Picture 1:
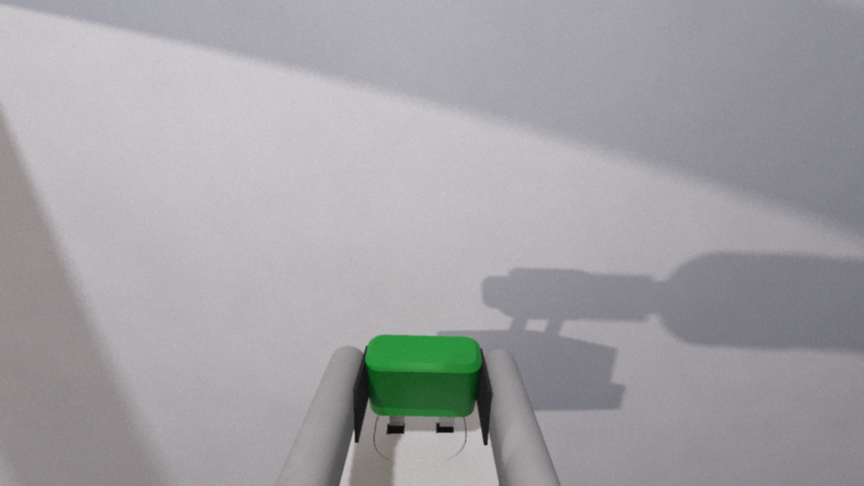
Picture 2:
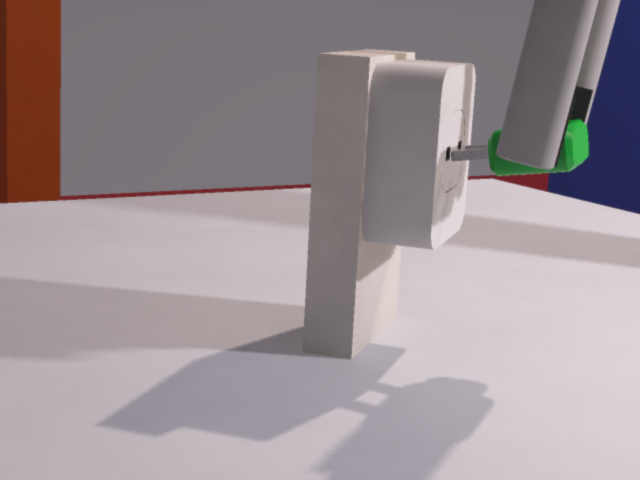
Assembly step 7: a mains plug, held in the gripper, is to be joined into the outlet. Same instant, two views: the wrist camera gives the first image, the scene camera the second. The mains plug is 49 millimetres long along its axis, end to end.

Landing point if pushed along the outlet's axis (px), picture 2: [453, 152]
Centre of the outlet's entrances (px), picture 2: [453, 150]
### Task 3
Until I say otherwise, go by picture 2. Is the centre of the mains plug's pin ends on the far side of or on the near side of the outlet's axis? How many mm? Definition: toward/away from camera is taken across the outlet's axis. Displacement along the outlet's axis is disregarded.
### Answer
0.7 mm to the near side
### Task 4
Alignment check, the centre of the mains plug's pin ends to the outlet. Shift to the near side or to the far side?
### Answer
Far side
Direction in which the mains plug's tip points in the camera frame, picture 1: [-0.04, 0.82, 0.57]
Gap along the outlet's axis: 2.7 mm
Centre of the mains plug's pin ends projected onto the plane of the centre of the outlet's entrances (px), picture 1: [422, 426]
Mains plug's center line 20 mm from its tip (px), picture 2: [508, 149]
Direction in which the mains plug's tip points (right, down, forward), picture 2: [-0.92, 0.04, 0.38]
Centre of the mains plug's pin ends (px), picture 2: [459, 152]
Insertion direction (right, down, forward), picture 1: [0.01, 0.91, 0.42]
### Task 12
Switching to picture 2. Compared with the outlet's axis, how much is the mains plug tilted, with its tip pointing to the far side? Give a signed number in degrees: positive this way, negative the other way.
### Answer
4
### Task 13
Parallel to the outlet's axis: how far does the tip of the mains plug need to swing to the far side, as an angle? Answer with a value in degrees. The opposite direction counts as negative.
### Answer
-4
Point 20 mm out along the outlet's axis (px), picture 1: [419, 394]
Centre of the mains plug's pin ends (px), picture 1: [421, 422]
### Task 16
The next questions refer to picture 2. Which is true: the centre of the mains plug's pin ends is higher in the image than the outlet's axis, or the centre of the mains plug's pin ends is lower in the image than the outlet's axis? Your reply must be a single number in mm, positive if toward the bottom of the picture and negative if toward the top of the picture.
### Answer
0.7
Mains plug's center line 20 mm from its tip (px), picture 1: [422, 395]
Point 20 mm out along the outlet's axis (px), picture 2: [502, 155]
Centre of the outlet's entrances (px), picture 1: [420, 428]
